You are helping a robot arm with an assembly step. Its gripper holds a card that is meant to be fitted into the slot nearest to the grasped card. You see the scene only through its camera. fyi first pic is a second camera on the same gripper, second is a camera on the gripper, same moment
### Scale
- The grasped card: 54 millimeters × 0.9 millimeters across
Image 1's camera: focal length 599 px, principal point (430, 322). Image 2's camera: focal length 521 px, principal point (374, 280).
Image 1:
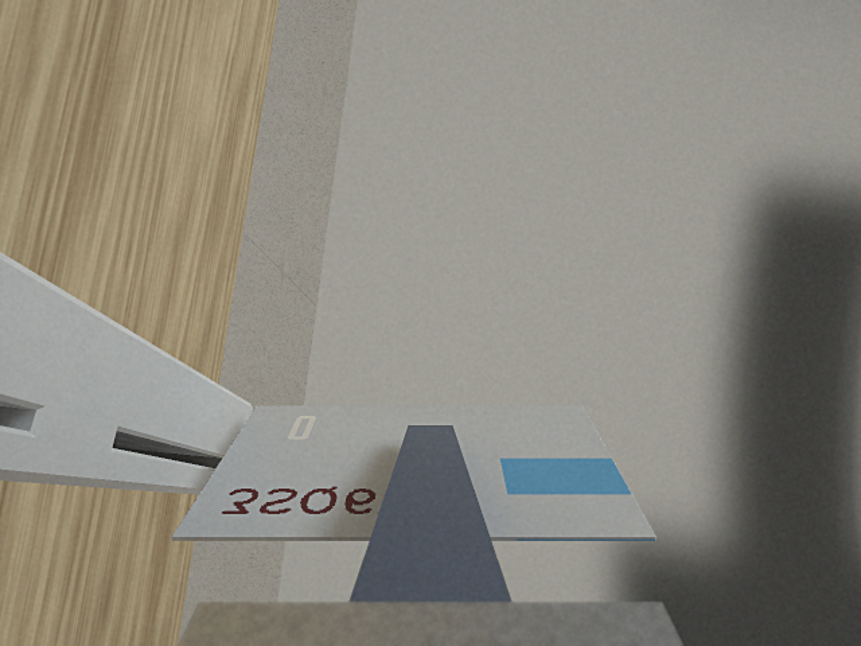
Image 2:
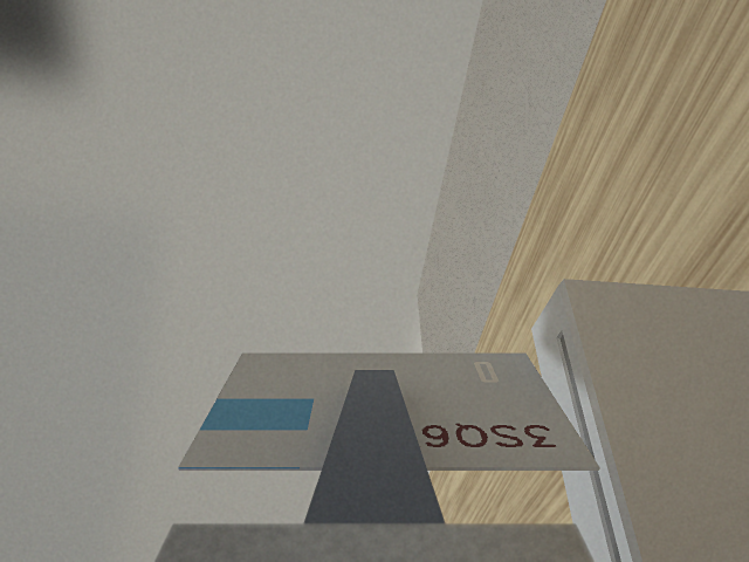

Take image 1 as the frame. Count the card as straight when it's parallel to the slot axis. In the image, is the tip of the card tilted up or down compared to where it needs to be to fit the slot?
down
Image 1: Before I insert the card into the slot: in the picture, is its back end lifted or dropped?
Lifted
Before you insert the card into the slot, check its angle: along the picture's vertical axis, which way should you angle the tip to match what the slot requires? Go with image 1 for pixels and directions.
Up
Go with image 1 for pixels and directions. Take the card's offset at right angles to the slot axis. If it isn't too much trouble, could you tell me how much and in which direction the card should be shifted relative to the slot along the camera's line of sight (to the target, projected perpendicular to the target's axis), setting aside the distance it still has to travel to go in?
8.4 mm toward the camera
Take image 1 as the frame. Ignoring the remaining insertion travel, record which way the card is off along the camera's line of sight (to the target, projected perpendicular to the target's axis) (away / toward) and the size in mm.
Away, 8.4 mm
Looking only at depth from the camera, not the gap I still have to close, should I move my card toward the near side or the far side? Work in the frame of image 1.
Toward the near side.
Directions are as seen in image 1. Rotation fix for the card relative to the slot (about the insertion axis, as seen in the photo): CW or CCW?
CW
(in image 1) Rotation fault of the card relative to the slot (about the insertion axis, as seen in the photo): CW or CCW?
CCW
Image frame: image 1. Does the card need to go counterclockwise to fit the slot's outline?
No
